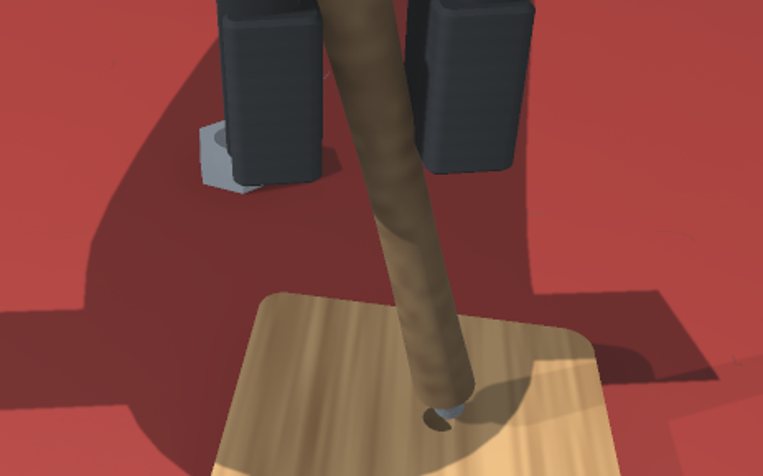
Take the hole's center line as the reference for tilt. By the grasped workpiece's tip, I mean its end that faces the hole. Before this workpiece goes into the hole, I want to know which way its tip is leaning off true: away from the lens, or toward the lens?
Away from the lens
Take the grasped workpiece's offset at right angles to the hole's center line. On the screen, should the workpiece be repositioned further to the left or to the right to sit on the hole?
It should be repositioned further to the left.
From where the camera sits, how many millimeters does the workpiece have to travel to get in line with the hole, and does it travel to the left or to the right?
1.2 mm, to the left
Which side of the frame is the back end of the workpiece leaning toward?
Left
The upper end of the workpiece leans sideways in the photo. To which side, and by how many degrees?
Left, 16°
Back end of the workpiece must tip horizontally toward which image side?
Right
